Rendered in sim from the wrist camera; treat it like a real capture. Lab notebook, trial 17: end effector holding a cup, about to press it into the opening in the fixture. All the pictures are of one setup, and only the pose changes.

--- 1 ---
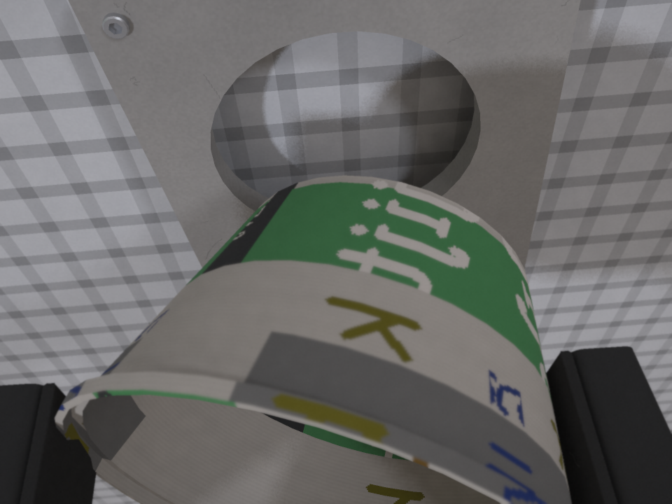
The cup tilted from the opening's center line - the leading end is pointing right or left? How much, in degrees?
Right, 19.8 deg
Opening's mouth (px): (346, 148)

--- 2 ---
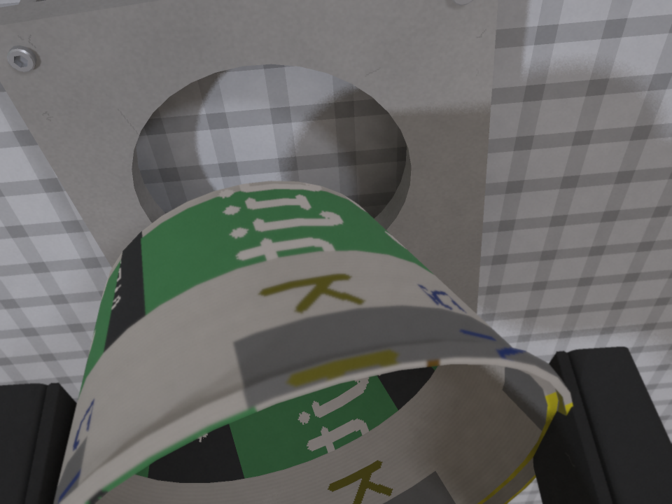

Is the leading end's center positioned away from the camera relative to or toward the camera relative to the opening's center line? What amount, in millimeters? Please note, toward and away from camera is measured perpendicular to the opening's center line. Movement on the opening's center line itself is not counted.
Away, 2.2 mm

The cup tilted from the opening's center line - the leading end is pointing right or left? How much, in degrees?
Left, 14.6 deg
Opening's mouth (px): (274, 186)

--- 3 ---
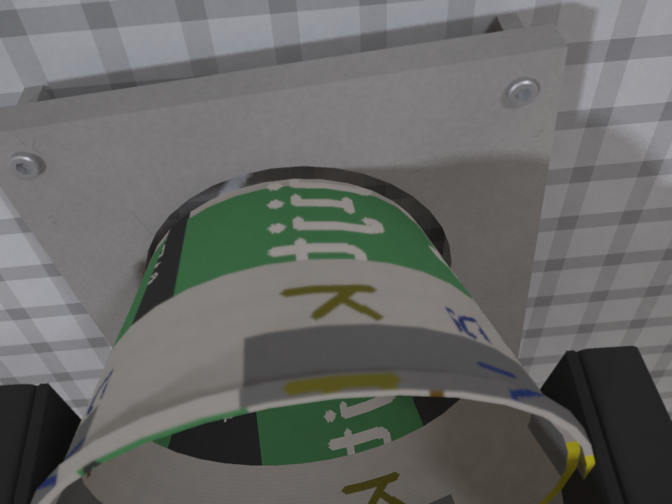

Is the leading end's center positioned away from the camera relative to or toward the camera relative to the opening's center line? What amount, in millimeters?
Toward, 2.5 mm

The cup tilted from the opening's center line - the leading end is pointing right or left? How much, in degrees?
Left, 3.7 deg
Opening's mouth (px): (301, 282)

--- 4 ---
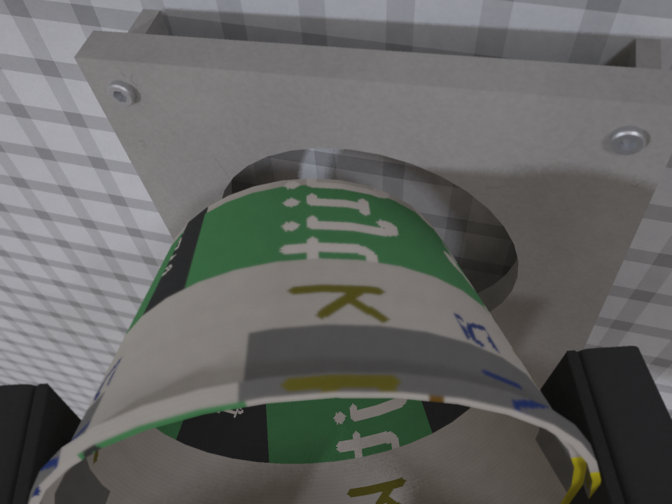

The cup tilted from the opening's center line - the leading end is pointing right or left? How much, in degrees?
Left, 16.6 deg
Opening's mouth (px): (363, 254)

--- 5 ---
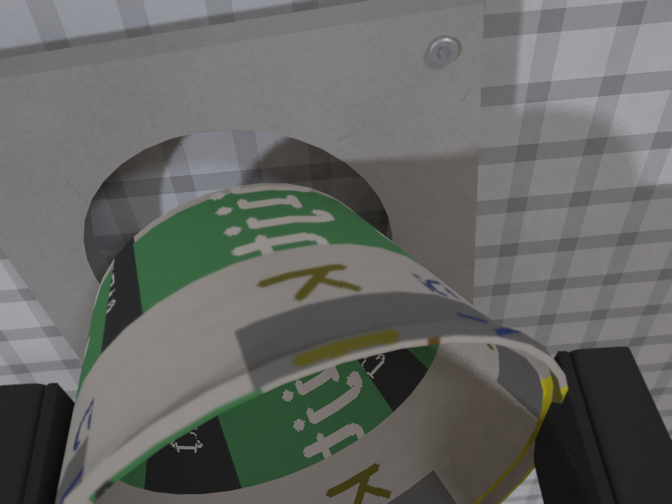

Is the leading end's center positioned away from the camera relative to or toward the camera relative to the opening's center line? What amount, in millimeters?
Away, 2.4 mm

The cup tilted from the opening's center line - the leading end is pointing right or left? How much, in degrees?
Left, 17.4 deg
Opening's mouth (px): (242, 256)

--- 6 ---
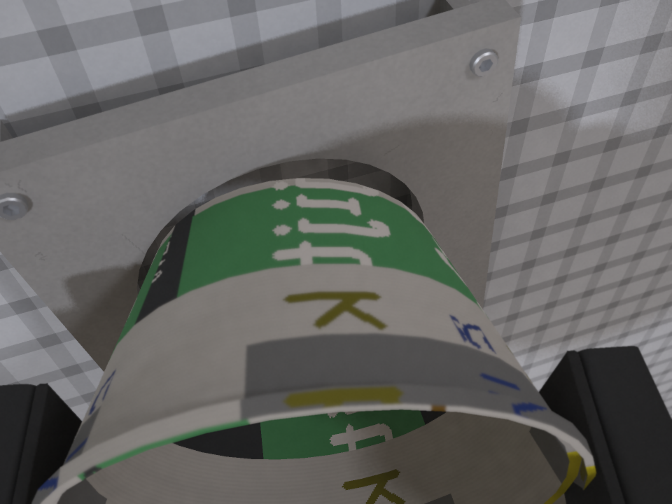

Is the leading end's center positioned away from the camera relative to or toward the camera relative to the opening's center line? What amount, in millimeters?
Toward, 4.8 mm

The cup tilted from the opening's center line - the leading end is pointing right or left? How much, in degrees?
Right, 11.3 deg
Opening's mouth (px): (288, 272)

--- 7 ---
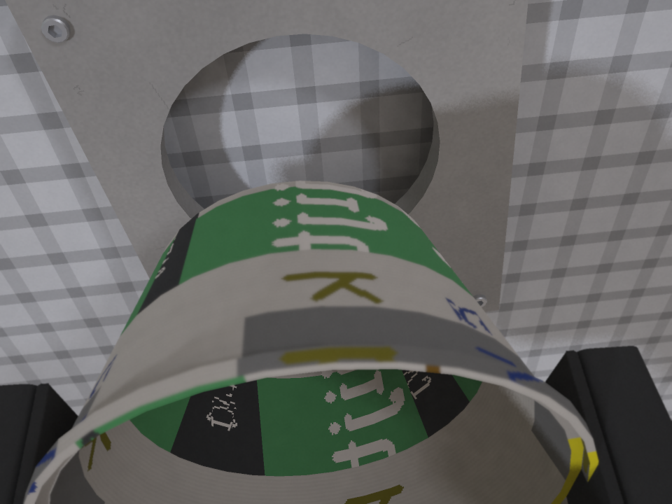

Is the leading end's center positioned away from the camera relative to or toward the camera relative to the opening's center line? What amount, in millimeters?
Away, 7.2 mm

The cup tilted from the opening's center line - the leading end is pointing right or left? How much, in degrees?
Left, 1.3 deg
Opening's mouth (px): (302, 163)

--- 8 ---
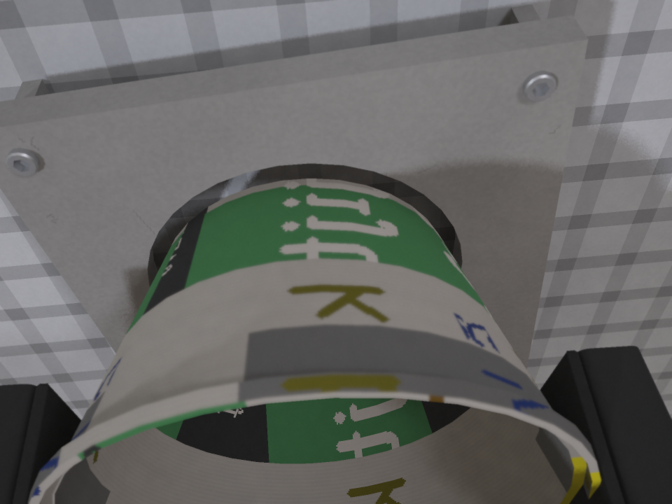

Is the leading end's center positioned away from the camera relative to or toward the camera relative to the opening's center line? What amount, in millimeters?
0.0 mm

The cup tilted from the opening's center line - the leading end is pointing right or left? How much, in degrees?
0.0 deg
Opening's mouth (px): (307, 283)
